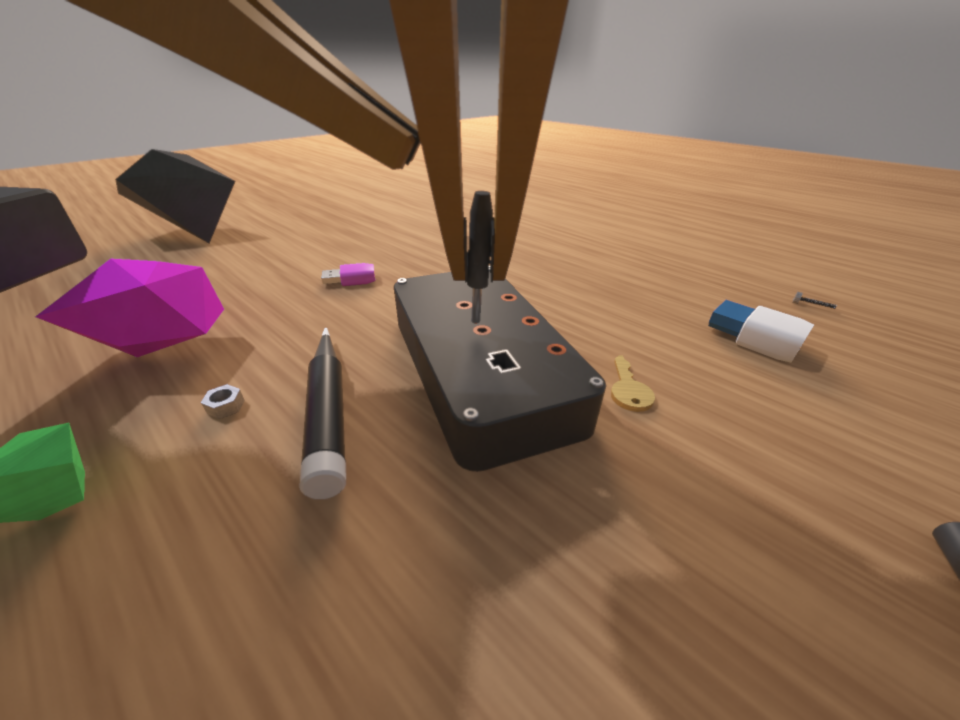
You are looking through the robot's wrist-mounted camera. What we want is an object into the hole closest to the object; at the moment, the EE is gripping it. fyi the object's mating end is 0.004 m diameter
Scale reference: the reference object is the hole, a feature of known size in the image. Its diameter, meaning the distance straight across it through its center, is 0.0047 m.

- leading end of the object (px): (475, 322)
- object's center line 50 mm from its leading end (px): (481, 203)
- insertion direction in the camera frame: [-0.01, 0.80, 0.61]
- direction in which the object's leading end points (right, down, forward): [-0.05, 0.80, 0.59]
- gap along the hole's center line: 4.7 mm
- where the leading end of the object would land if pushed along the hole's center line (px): (475, 331)
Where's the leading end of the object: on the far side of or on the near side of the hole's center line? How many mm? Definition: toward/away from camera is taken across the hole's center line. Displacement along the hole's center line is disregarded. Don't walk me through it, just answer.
near side, 1.1 mm
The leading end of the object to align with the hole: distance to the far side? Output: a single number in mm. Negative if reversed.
1.1
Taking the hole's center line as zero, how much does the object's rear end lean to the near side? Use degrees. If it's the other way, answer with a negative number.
-1
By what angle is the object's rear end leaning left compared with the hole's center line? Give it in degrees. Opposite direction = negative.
-2
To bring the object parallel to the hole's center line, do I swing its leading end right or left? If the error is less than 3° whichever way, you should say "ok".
ok
